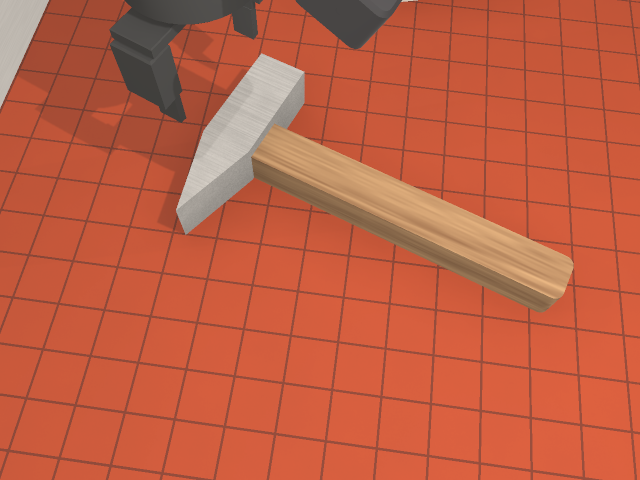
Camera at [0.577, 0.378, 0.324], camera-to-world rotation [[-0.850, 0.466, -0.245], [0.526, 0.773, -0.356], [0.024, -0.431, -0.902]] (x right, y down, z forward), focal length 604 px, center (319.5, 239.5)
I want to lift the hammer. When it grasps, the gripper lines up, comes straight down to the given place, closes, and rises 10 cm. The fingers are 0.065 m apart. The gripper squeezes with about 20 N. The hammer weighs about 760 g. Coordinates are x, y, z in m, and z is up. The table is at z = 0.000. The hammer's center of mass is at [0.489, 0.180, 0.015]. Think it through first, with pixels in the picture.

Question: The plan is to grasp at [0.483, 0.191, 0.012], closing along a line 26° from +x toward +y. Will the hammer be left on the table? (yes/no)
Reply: Open fingertips: [247, 190] and [306, 115]
Their height above the table: 0.012 m
Way in: clear.
The fingers overlap it by 0.011 m from their tips.
Width at the pads: 0.028 m
Once gripped, the pads press on it about 5° from head-on.
Weight: about 760 g
Center of mass: [260, 140], 0.013 m horizontally from the middle of where it's gripped
The pads can hold that.
Answer: no
